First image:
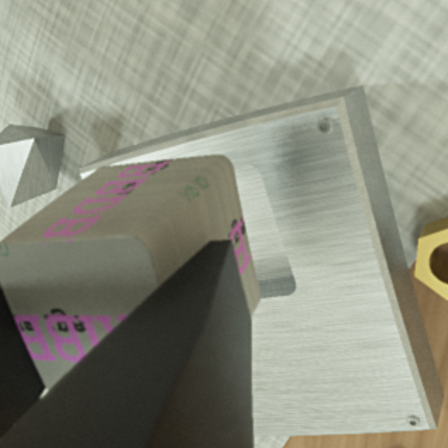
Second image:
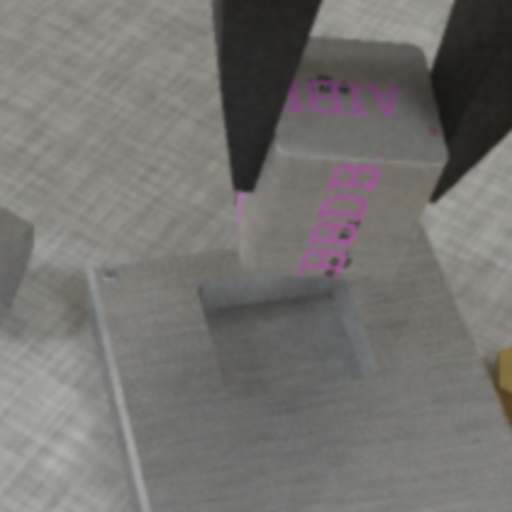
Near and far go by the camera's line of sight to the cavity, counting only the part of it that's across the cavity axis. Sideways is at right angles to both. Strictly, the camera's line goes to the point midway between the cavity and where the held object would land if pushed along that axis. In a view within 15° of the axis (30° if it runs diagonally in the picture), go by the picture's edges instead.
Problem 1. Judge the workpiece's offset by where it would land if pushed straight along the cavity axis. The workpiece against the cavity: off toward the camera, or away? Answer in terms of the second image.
away
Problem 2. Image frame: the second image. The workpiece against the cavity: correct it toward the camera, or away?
toward the camera
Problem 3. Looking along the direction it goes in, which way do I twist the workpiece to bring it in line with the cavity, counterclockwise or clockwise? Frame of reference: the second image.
Twist it 8.9° counterclockwise.
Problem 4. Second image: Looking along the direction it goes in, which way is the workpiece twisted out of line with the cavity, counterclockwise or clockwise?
It's twisted 8.9° clockwise out of line.
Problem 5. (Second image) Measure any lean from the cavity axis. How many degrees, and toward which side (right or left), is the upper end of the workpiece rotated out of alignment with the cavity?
7.1° to the right
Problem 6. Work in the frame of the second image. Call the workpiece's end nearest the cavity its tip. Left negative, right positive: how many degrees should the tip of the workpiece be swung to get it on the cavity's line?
7.1°
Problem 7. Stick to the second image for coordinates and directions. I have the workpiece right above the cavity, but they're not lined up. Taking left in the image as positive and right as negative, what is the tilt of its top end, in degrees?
-7.1°
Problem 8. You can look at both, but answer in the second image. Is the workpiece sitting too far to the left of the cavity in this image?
No
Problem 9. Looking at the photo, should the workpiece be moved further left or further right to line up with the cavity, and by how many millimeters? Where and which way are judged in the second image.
Further left, 1.9 mm
